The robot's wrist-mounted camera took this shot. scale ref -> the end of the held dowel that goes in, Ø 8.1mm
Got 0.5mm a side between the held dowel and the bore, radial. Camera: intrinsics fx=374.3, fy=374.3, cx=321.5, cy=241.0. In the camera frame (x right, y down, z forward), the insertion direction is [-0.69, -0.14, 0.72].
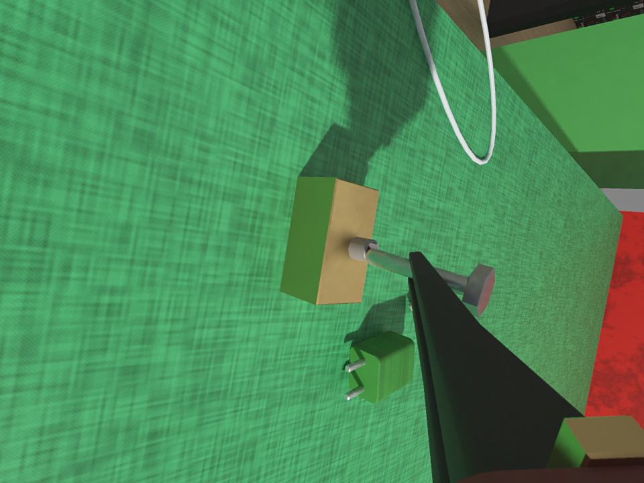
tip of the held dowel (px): (366, 254)
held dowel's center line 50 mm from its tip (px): (470, 287)
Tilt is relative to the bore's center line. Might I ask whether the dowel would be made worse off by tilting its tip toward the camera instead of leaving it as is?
Yes
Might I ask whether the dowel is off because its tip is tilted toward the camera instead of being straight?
Yes
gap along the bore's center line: 2.2 mm
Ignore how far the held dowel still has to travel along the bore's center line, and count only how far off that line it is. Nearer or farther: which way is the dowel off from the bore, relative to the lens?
Nearer
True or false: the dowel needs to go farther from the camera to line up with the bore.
True
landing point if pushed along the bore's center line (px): (363, 253)
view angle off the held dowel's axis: 62°
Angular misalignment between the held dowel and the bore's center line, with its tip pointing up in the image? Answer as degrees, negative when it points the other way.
5
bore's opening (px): (372, 251)
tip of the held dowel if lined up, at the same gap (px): (375, 251)
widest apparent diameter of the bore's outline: 18 px
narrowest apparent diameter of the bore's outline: 11 px
